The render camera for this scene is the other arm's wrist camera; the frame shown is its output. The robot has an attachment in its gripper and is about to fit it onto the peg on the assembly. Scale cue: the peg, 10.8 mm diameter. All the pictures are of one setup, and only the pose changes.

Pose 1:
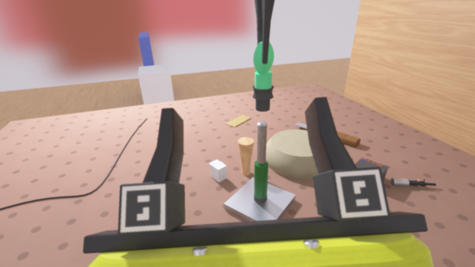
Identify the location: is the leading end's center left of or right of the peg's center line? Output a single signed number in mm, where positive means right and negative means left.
0.0

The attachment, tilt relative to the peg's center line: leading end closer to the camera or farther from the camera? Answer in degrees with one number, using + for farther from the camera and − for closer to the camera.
0
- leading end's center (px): (262, 109)
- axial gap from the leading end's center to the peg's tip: 15.5 mm

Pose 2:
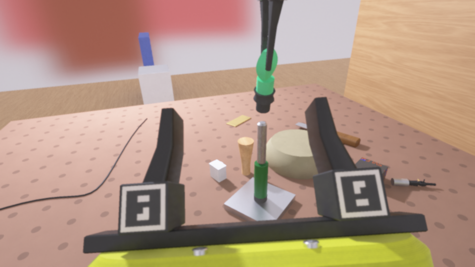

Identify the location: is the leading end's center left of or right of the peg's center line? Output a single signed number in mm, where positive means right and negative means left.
0.2

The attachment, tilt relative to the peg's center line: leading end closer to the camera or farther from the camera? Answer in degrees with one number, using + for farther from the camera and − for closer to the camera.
17
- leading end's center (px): (262, 109)
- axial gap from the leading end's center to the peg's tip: 14.0 mm

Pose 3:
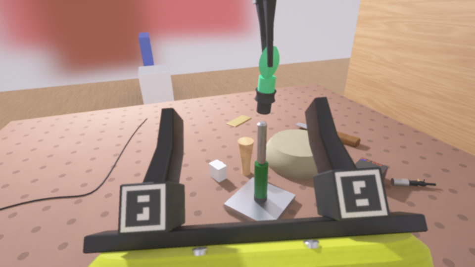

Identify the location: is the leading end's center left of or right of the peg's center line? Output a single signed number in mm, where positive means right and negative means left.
0.9

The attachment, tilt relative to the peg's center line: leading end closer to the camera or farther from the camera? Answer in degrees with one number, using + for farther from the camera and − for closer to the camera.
4
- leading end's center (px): (263, 111)
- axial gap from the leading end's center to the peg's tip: 11.9 mm

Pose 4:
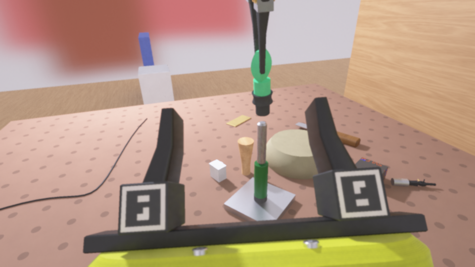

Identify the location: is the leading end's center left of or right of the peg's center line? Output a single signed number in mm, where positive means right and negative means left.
0.2

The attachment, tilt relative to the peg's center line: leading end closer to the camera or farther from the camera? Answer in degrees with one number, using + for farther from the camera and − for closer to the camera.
9
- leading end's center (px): (262, 112)
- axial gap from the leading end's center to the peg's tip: 10.1 mm

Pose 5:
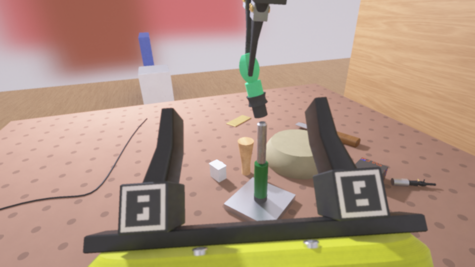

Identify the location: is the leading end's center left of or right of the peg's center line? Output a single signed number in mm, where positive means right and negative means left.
-1.6

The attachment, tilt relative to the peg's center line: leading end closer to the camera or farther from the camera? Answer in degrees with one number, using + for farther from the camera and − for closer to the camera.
-7
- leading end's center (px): (261, 116)
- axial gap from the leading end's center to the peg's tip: 4.6 mm

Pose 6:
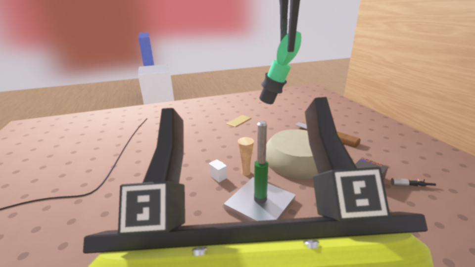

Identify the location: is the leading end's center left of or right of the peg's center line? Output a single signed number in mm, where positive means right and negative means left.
3.5

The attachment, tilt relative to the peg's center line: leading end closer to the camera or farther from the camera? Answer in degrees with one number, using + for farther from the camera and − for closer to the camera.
4
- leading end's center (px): (266, 100)
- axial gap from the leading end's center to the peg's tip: 30.5 mm

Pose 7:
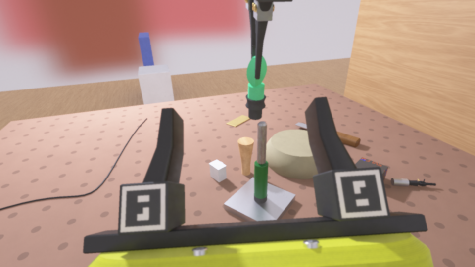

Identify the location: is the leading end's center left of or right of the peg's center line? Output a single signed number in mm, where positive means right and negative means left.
-8.1

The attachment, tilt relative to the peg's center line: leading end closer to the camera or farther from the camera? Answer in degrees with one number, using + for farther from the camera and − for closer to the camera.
7
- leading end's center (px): (255, 116)
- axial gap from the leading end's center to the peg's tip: 2.8 mm
